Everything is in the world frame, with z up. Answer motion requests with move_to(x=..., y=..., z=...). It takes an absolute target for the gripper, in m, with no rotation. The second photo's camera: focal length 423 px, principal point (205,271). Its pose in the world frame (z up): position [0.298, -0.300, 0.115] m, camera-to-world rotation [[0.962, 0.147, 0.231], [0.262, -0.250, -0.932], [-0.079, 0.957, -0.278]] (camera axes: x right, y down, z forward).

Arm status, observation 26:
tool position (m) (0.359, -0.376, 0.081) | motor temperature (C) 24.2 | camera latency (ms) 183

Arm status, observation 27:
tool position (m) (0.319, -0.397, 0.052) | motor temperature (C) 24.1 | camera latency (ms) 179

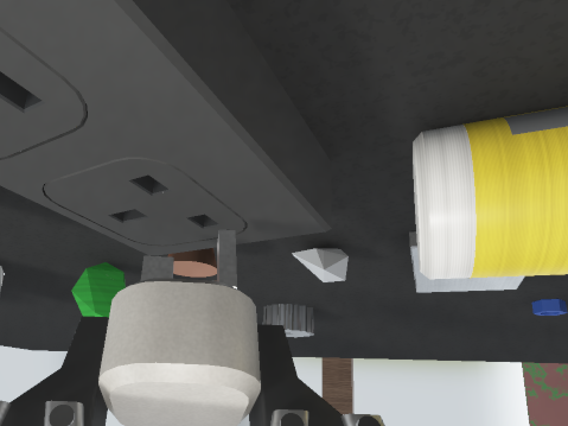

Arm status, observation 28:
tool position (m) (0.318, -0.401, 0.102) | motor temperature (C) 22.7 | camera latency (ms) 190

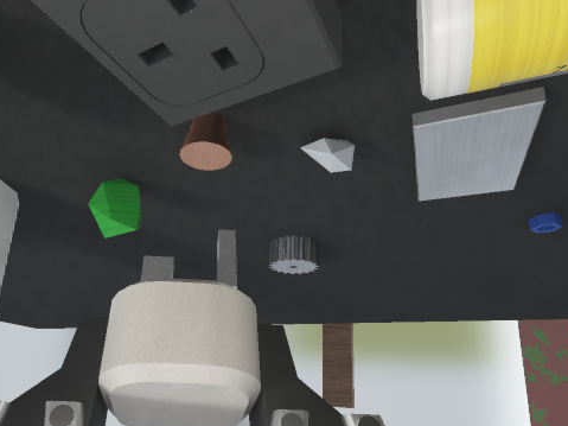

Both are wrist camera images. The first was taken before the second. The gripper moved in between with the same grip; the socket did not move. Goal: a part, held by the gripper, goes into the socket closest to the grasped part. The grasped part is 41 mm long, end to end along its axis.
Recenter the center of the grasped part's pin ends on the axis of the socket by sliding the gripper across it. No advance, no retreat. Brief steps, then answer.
Now at (0.318, -0.401, 0.102)
Move by (-0.011, 0.010, 0.000)
x: 0.318 - 0.011 = 0.307
y: -0.401 + 0.010 = -0.391
z: 0.102 + 0.000 = 0.102
=> move_to(x=0.307, y=-0.391, z=0.102)
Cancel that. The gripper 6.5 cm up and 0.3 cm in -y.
move_to(x=0.318, y=-0.404, z=0.167)
